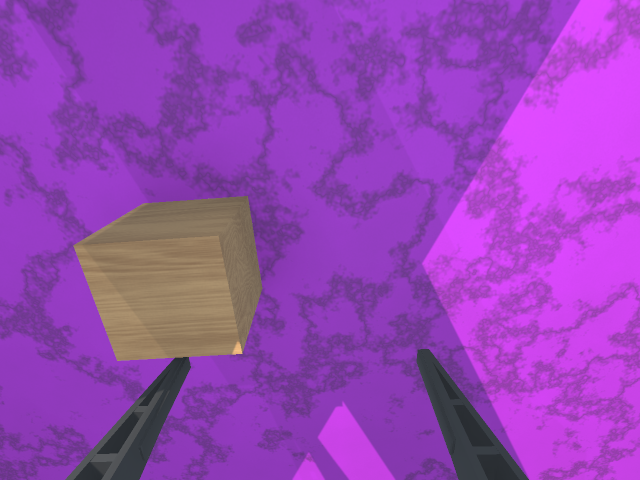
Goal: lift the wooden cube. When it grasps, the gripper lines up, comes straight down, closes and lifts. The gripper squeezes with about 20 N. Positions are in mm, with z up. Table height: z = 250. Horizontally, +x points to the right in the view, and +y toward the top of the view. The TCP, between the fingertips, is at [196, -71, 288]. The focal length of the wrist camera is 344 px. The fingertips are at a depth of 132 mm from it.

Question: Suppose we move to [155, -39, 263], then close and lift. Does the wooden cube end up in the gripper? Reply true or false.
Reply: true

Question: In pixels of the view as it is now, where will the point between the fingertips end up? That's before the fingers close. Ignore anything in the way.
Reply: [203, 253]
